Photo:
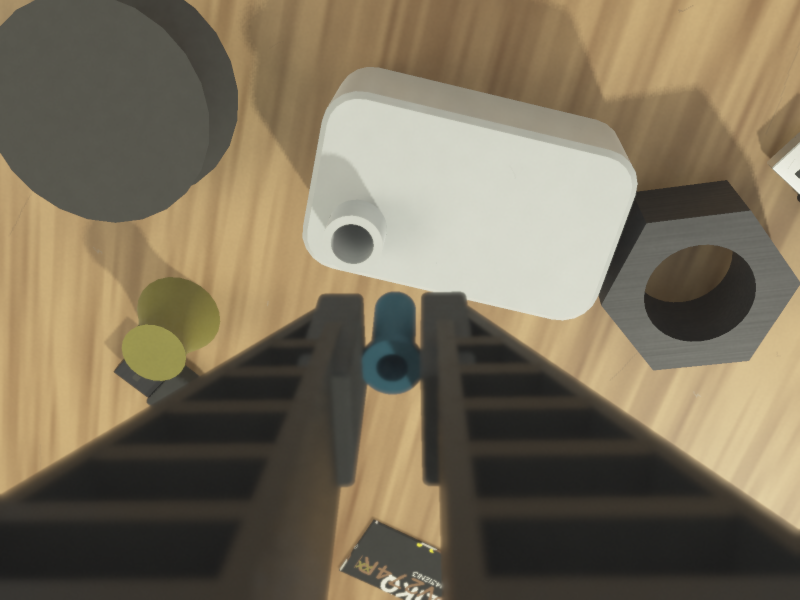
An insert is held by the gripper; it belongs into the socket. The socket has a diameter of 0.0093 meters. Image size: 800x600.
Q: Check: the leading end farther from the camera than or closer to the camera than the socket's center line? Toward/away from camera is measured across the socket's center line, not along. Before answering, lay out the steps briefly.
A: Leading end at (395, 309), socket at (352, 244)
Gap along the axis ≈ 40.3 mm
Pushed straight in, it lands at (411, 220)
Its miss has a component of 37.8 px closer to the camera
Scale that way ≈ 4.36 px/mm
Offset = 37.8 / 4.36 = 8.7 mm
Answer: Closer
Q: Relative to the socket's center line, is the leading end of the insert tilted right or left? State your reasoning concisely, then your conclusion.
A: Leading end at (395, 309)
10 mm back along its center line: (393, 339)
If it were straight, that would be at (390, 339)
The difference has a component of 3.4 px right
At about 6.35 px/mm, that's 3.4 / 6.35 = 0.5 mm
Its tail end leans asin(0.5 / 10) = 3° that way, so its leading end points left
Answer: Left
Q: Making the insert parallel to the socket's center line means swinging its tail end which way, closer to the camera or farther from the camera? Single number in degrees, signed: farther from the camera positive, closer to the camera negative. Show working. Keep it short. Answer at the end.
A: If it were straight, the insert would be seen about 28° from end-on
It's seen about 28° from end-on
Its tail end leans 28 - 28 = 0°
Answer: 0
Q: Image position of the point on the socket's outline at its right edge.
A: (373, 249)
